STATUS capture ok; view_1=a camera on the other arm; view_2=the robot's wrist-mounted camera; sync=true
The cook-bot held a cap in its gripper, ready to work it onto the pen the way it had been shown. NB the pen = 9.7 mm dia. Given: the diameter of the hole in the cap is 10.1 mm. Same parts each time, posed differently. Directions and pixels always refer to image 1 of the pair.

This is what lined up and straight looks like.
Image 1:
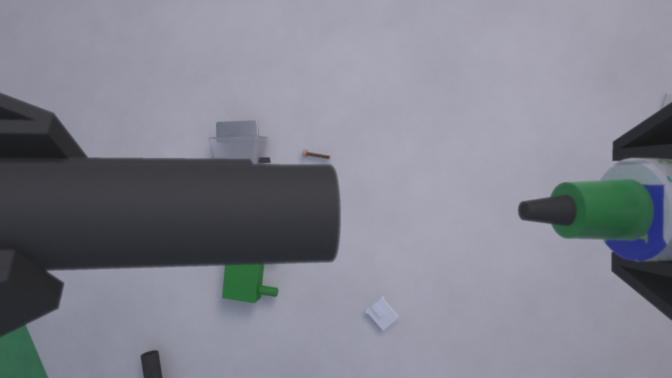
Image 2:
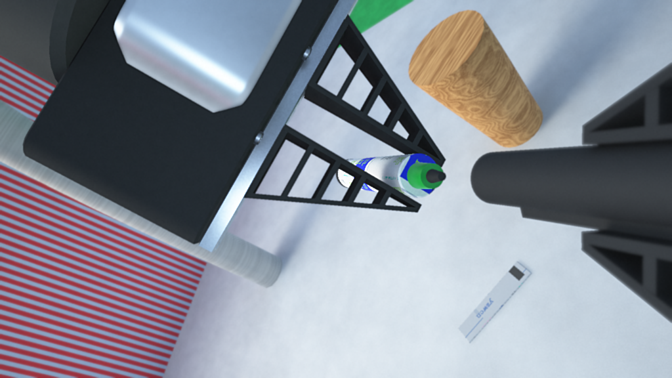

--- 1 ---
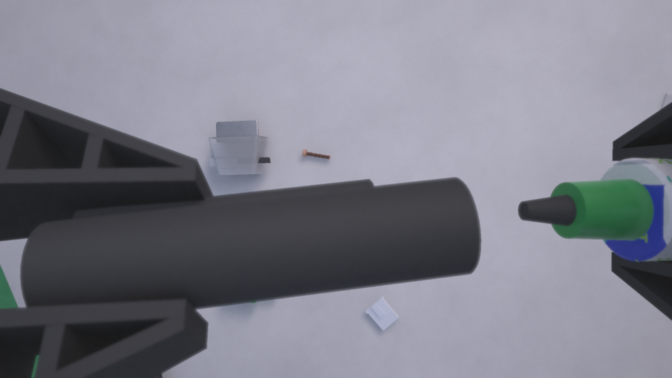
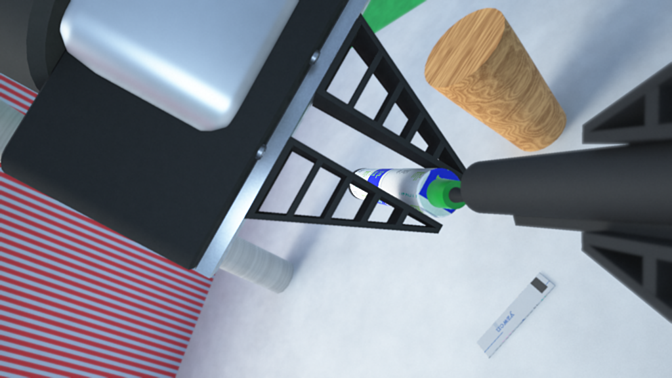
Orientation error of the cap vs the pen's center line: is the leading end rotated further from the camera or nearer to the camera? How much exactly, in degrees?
Nearer, 5.2°
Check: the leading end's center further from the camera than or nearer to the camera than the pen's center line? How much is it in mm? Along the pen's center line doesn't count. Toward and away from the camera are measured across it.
Nearer, 3.0 mm

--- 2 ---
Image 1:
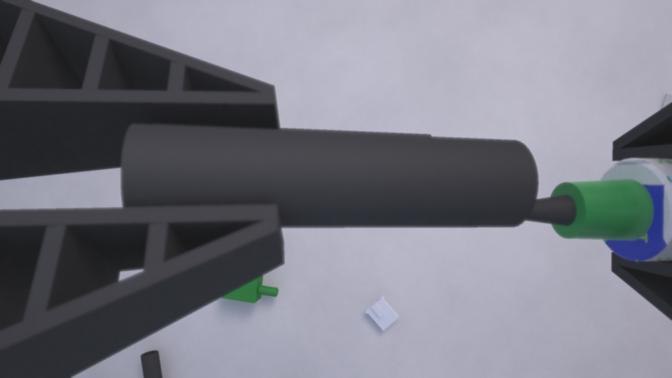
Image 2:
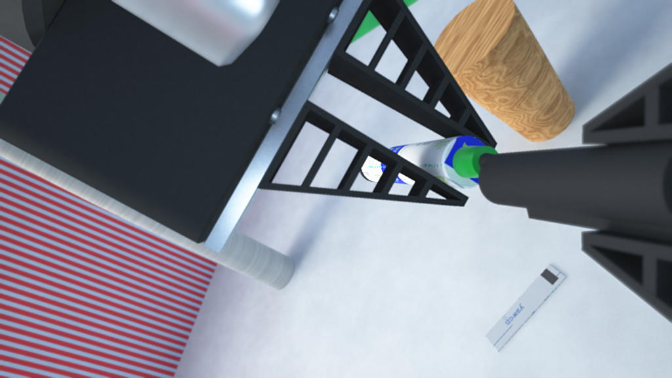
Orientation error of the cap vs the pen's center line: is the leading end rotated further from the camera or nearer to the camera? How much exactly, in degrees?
Further, 2.4°
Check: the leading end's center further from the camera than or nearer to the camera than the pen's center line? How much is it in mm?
Further, 2.3 mm

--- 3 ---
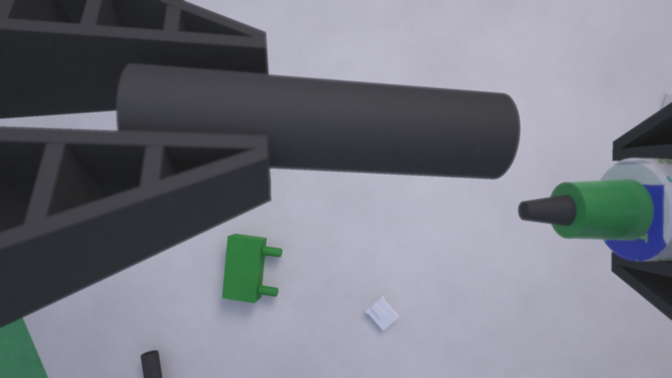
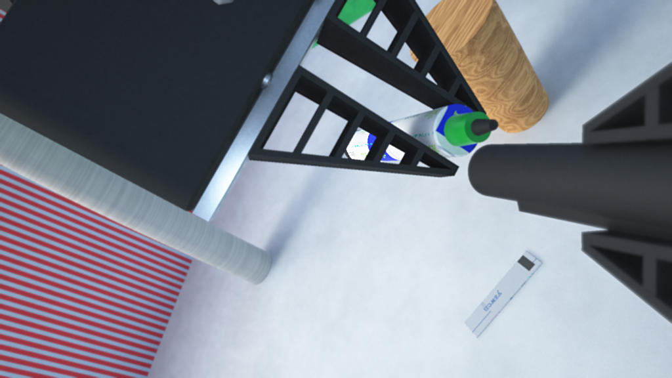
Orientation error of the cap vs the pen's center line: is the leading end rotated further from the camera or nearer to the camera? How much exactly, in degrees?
Nearer, 1.1°
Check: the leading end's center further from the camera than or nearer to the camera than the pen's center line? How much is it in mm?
Further, 4.4 mm

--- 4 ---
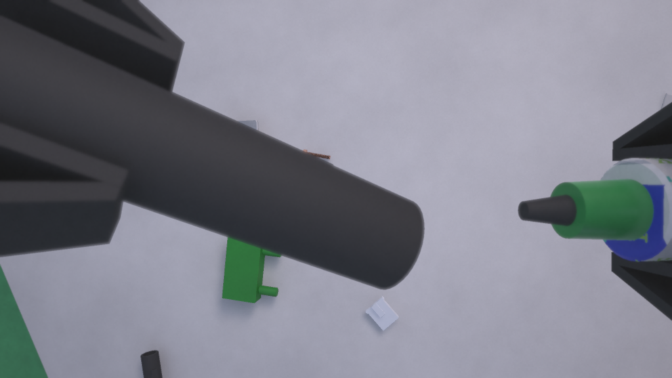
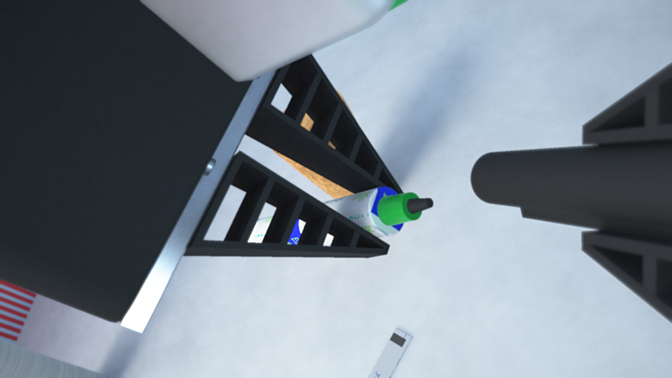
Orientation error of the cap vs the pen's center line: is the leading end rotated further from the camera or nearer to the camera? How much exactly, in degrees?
Further, 17.0°
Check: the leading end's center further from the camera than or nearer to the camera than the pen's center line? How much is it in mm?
Further, 1.5 mm
